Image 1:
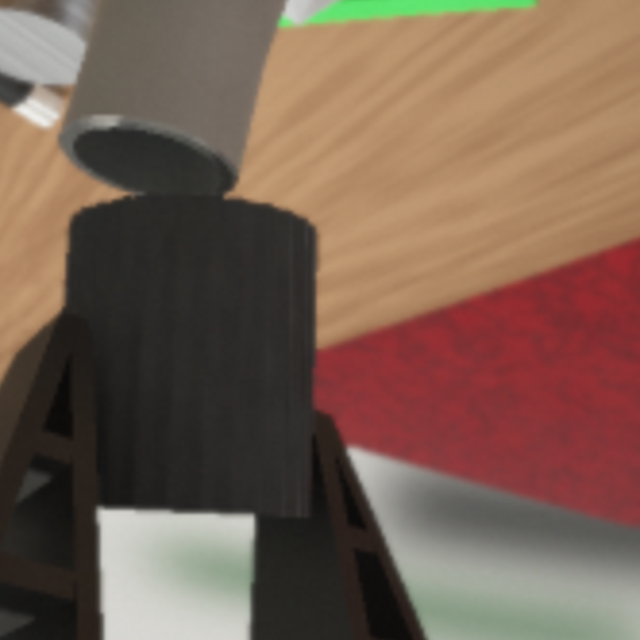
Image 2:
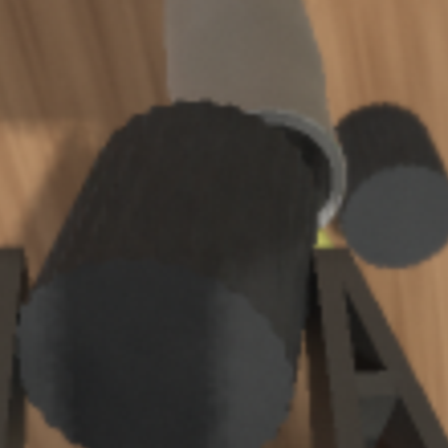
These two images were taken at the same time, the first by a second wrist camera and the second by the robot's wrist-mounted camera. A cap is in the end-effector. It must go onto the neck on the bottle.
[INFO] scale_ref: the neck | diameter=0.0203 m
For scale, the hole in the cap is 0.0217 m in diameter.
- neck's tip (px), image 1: (146, 164)
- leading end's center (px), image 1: (193, 230)
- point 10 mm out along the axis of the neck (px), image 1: (124, 247)
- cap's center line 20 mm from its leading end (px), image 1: (184, 410)
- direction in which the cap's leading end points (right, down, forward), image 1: [0.05, -0.98, 0.21]
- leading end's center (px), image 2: (204, 203)
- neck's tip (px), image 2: (265, 184)
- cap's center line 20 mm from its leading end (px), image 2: (172, 306)
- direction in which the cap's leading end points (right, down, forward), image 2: [0.20, -0.50, 0.84]
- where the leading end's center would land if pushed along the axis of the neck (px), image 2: (202, 183)
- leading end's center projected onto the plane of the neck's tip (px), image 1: (202, 192)

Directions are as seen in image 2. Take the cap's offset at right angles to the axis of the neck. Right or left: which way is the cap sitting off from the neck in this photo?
left

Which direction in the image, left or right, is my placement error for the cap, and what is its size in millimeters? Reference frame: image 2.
Left, 7.6 mm

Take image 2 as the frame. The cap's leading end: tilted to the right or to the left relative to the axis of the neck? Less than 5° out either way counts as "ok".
right

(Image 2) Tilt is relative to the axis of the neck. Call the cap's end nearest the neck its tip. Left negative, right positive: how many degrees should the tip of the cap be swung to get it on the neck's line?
-12°

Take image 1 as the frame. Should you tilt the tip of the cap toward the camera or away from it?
away

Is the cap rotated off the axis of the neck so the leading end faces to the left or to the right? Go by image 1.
left

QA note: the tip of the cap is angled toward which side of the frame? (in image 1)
Left
